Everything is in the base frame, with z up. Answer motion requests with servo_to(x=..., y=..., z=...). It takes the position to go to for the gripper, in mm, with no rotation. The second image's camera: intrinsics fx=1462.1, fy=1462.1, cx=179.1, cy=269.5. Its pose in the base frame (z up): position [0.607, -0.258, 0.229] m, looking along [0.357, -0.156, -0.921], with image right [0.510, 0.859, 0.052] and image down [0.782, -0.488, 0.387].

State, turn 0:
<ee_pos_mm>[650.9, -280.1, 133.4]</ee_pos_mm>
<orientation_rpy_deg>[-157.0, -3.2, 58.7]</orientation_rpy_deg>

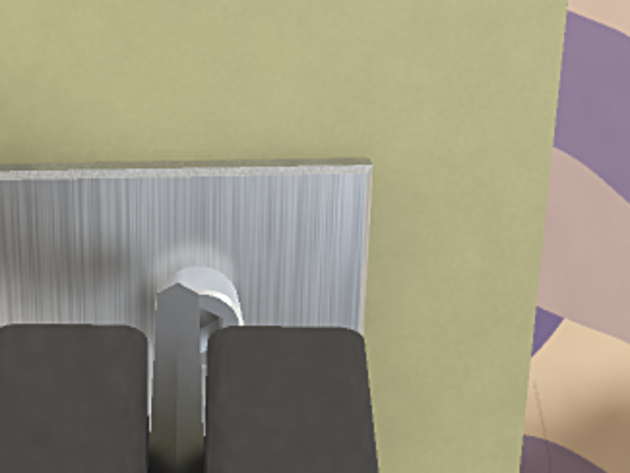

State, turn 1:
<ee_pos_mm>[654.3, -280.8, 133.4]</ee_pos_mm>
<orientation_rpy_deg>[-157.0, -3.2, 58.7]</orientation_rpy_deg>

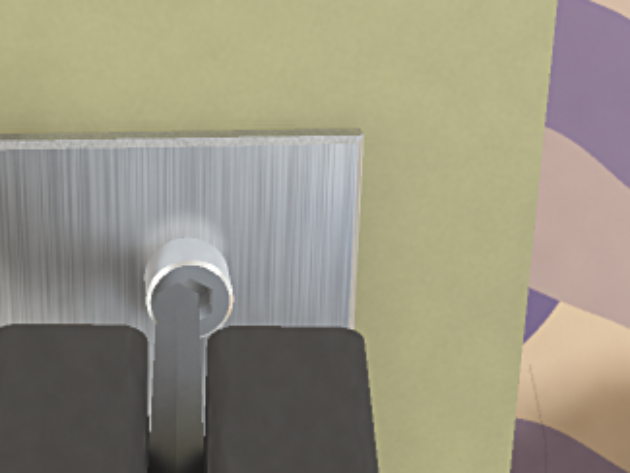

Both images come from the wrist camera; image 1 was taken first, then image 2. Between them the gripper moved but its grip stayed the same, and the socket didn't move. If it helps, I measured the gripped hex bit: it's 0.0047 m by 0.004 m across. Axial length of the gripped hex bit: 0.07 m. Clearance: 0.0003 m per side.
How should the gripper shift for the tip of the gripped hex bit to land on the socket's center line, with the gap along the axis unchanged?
servo_to(x=657.4, y=-280.8, z=133.4)
